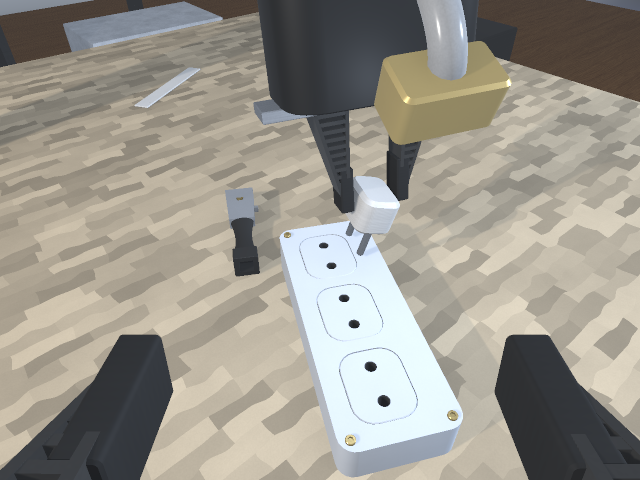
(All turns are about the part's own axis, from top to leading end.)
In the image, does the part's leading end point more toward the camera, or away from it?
away
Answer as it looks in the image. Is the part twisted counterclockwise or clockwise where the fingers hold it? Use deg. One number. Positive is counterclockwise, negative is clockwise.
0
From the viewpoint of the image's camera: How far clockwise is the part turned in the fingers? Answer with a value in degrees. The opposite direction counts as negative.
0
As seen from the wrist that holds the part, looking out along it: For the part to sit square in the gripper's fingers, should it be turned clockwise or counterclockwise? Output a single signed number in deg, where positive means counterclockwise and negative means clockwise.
0
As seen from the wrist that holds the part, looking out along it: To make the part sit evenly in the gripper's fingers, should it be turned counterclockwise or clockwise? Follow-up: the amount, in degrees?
0°
